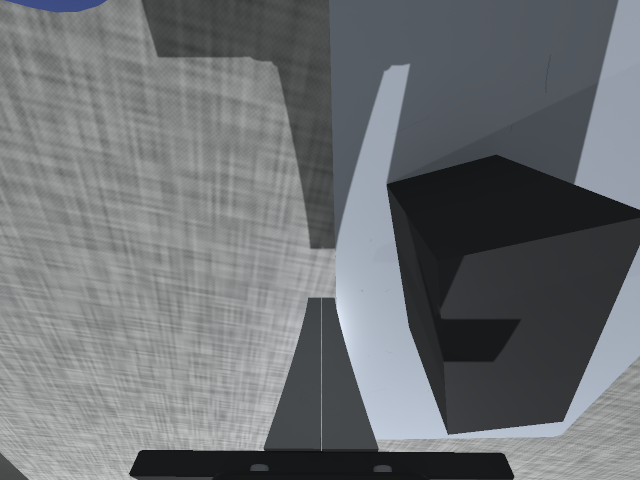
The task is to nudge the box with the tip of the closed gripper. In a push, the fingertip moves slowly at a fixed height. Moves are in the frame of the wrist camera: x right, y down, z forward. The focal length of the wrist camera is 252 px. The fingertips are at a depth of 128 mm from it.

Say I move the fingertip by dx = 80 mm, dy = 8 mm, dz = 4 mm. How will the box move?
It slides, and turns counterclockwise by about 40° (seen from above).

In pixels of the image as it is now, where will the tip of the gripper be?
[474, 314]

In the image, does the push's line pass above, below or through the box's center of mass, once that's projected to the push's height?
Below it

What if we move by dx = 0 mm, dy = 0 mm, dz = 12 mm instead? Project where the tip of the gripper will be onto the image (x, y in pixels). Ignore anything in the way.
[321, 296]
